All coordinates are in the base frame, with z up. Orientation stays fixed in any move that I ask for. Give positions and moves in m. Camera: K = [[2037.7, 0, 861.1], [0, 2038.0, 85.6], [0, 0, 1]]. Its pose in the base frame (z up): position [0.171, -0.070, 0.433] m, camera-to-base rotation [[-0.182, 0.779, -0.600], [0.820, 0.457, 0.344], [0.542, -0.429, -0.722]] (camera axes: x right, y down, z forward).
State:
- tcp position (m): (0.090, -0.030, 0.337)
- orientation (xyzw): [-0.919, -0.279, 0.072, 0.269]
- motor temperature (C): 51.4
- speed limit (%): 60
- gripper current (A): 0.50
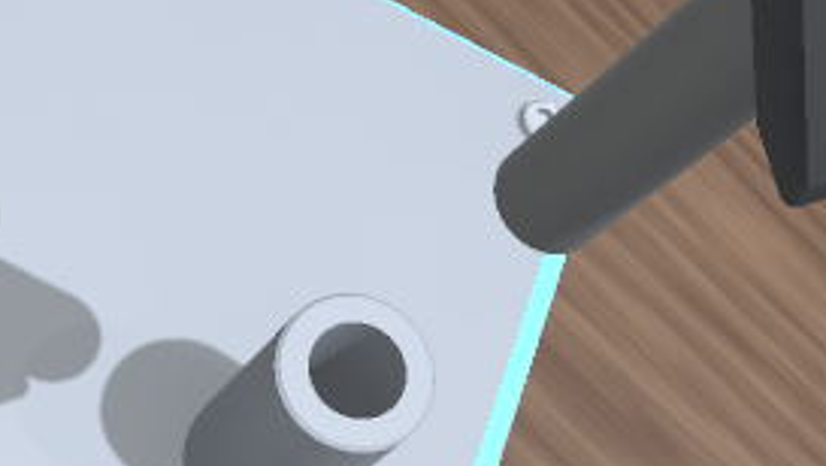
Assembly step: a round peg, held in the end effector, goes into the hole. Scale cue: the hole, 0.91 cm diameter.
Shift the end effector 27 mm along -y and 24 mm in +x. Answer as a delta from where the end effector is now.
(0.024, -0.027, 0.000)
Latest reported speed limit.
60%
